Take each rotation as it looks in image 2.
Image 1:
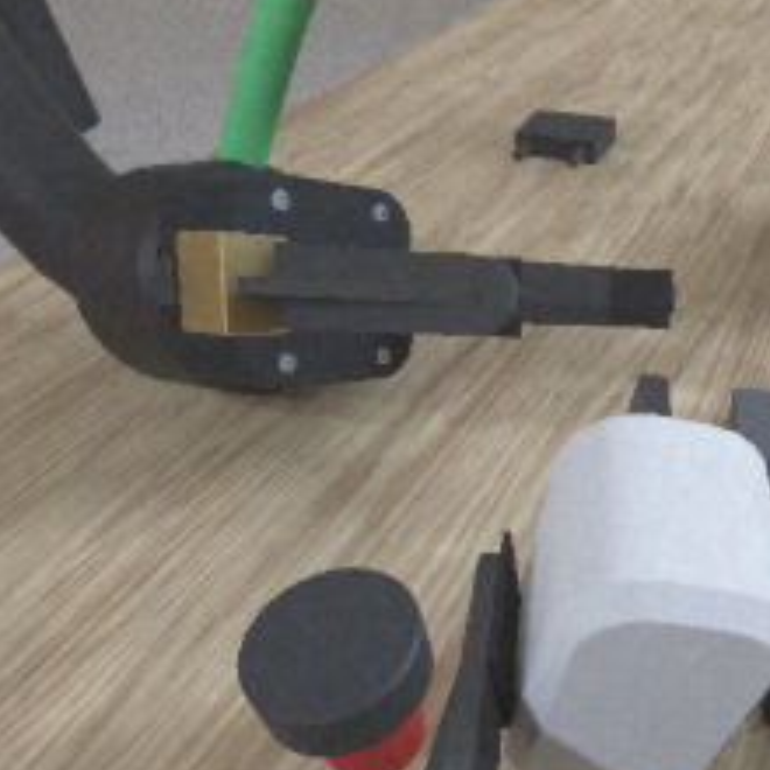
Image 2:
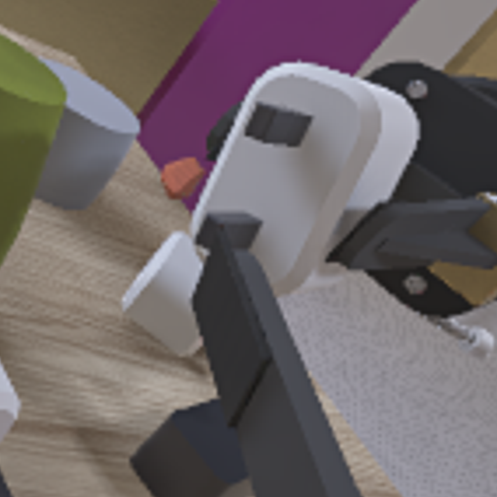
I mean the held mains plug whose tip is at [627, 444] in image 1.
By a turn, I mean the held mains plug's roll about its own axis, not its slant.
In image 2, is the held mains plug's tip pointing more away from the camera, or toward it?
toward
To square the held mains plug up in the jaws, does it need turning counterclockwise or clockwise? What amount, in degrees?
clockwise, 15°
